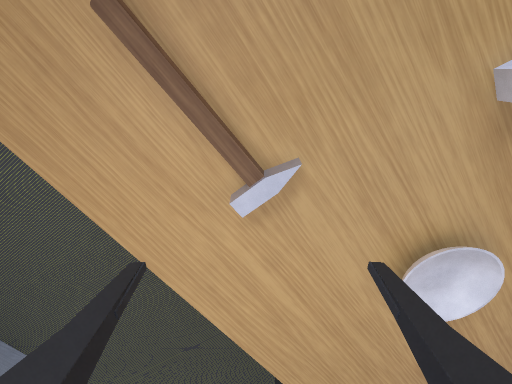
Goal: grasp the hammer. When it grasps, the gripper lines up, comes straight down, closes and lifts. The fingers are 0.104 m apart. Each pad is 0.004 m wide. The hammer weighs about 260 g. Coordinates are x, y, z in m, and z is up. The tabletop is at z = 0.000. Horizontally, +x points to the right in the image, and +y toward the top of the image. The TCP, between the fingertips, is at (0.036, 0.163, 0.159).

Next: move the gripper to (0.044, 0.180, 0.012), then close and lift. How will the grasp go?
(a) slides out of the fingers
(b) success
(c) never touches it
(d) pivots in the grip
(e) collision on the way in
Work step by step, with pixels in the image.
Open fingertips: (210, 146) and (319, 146)
Their height above the table: 0.012 m
Way in: clear.
The fingers overlap it by 0.004 m from their tips.
Width at the pads: 0.019 m
Once gripped, the pads press on it about 5° from head-on.
Weight: about 260 g
Center of mass: (252, 178), 0.042 m horizontally from the middle of where it's gripped
The pads can hold that.
Answer: b
